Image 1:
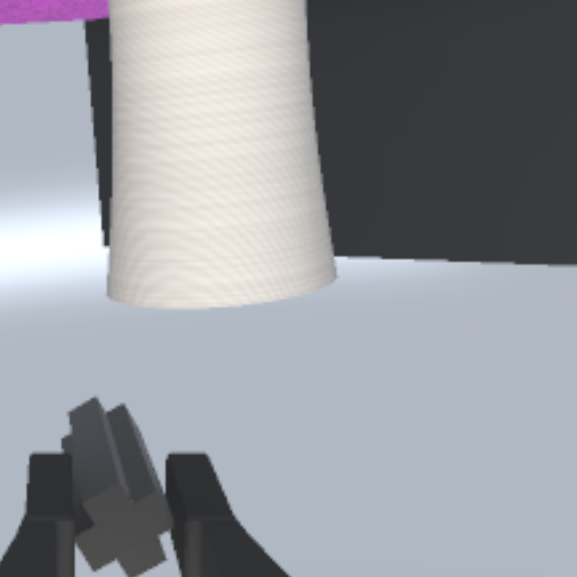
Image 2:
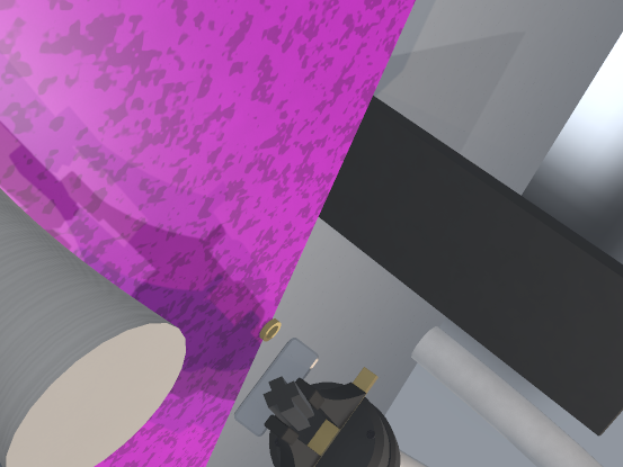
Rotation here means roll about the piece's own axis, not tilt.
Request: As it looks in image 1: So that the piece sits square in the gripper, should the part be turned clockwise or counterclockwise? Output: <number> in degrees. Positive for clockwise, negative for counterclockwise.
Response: 31
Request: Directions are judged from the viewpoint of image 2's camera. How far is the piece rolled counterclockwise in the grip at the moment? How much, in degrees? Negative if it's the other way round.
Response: -31
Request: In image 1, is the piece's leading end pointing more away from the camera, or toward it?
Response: away
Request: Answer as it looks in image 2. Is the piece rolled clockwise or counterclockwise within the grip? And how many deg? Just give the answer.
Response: 31° clockwise
